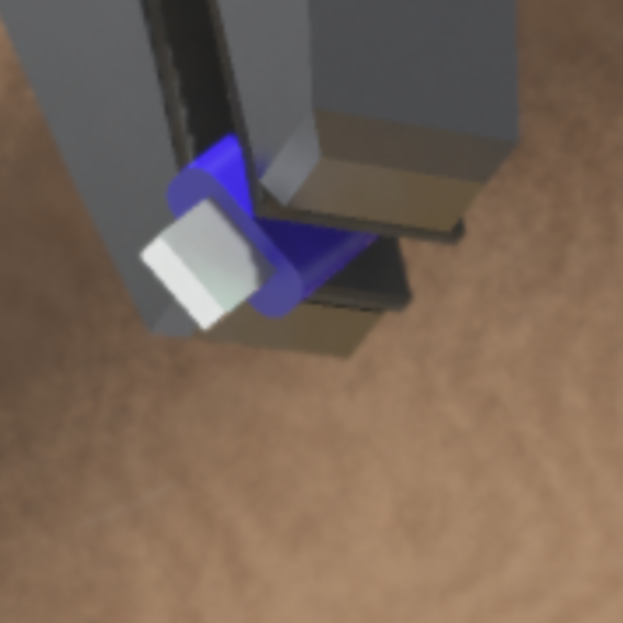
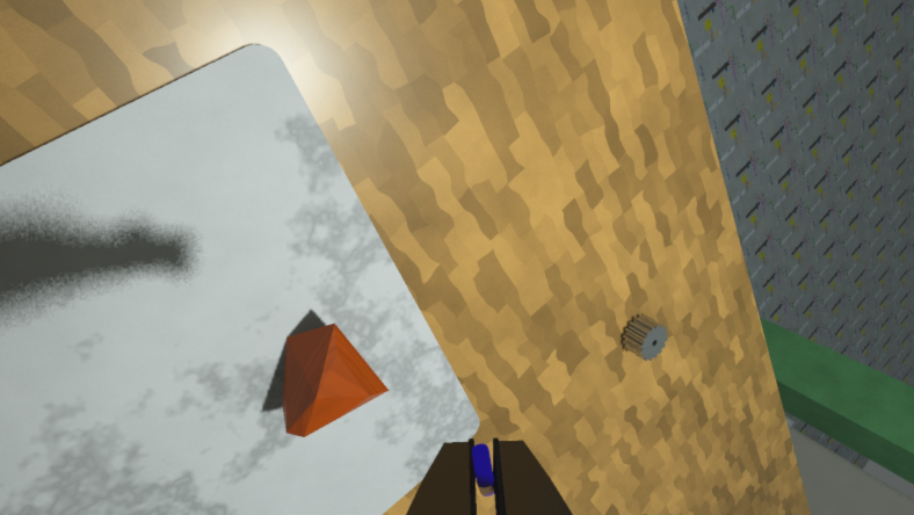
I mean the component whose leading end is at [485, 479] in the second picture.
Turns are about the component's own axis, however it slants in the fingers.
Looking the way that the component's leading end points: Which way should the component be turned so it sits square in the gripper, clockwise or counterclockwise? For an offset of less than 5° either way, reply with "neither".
Clockwise
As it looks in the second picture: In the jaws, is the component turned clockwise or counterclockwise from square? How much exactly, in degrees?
Counterclockwise, 8°
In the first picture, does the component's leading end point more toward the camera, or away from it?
Toward
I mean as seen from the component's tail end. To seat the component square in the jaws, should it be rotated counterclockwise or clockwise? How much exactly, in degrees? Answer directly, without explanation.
Clockwise, 8°
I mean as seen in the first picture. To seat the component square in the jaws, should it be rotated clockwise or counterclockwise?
Counterclockwise
